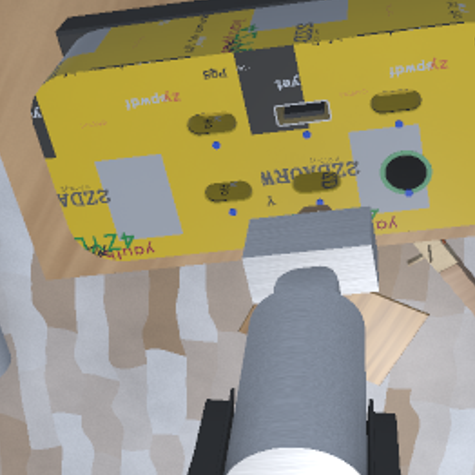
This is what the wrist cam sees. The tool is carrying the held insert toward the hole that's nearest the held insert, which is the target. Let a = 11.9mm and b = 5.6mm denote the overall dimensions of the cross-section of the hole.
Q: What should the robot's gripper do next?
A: It's lined up and straight, so push it straight in.

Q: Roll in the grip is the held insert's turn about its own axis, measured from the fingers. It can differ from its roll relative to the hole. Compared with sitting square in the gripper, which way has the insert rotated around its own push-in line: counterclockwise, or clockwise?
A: It has rotated counterclockwise, by 13 degrees.

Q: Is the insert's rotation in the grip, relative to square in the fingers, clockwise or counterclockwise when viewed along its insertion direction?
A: Counterclockwise

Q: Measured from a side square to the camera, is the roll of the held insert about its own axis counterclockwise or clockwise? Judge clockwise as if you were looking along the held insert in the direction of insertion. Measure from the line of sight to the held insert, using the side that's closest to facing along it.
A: counterclockwise

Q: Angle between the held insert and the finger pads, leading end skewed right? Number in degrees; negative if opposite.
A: 0

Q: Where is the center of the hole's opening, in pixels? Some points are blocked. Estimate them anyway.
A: (316, 182)

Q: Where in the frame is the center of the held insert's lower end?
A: (315, 210)

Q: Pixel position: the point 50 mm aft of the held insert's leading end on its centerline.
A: (301, 401)

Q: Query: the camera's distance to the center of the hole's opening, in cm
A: 19.0 cm

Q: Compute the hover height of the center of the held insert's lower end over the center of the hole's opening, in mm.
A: 10 mm

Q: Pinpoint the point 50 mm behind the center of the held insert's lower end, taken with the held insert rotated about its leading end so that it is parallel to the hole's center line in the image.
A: (301, 402)
